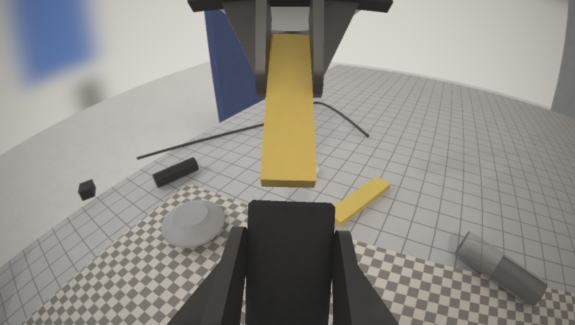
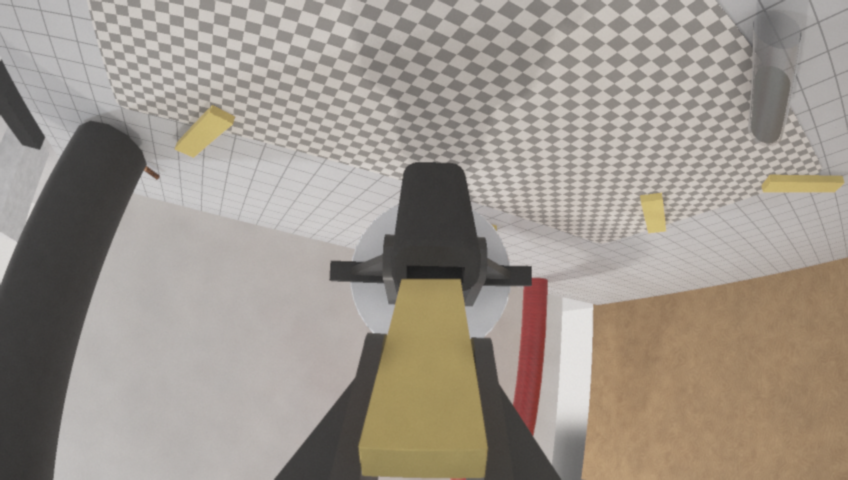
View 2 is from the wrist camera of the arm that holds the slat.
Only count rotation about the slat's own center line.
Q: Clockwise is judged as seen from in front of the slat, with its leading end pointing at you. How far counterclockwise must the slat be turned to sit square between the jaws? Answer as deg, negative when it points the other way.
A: 2

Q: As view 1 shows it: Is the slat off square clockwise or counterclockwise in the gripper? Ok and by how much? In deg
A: 2° clockwise

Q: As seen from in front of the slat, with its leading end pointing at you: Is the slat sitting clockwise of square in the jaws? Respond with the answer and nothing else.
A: Yes

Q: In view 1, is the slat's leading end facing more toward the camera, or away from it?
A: Toward
